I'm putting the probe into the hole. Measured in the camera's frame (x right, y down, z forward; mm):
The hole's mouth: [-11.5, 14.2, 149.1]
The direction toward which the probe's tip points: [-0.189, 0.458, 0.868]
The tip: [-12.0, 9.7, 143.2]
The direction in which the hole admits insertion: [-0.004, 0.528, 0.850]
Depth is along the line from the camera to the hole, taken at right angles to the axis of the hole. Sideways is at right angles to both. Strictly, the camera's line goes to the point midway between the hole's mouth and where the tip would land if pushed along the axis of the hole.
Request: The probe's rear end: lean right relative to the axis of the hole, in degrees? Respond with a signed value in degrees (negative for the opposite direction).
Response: 10
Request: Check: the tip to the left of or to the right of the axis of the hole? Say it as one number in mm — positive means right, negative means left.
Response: 0
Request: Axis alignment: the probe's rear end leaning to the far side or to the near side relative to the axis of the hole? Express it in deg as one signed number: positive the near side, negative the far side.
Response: 6
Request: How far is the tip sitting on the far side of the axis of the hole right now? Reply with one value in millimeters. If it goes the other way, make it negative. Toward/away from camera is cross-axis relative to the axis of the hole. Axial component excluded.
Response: 1
